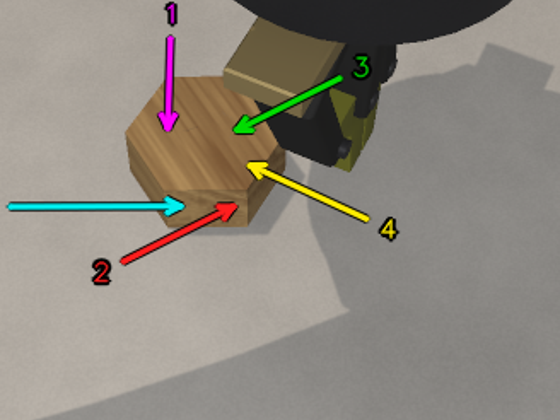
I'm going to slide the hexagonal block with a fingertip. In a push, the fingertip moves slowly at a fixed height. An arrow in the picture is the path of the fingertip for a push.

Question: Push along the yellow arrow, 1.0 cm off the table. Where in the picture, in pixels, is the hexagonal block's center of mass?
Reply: (207, 151)

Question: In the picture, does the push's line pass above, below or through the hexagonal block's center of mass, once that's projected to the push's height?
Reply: Through it

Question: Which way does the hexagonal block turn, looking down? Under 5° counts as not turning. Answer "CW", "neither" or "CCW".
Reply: neither
